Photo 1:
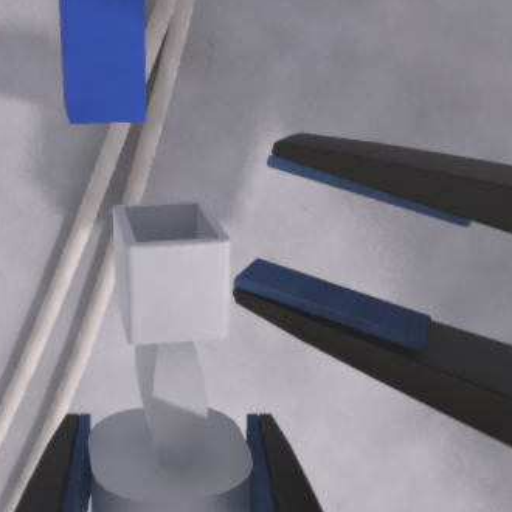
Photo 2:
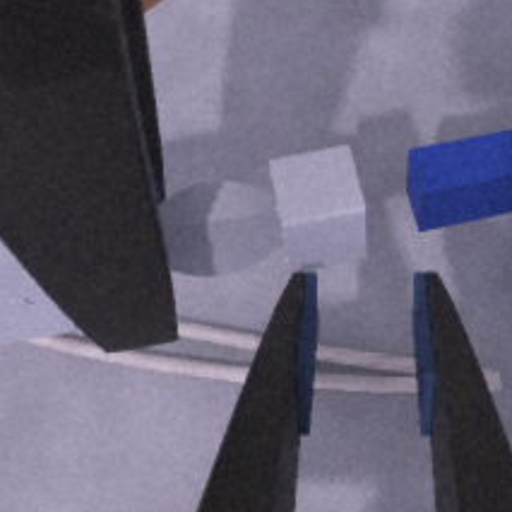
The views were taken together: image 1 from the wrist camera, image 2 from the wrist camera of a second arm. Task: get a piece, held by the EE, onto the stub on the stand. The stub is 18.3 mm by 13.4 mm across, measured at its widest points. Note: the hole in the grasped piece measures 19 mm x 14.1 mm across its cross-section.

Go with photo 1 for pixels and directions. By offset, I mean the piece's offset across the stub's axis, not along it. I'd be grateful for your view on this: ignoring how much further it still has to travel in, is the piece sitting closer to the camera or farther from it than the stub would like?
closer
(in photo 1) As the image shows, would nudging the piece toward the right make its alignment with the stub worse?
Yes
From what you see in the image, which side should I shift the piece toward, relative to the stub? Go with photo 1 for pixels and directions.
The left
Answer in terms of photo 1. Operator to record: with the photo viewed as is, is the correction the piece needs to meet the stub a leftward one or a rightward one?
Leftward
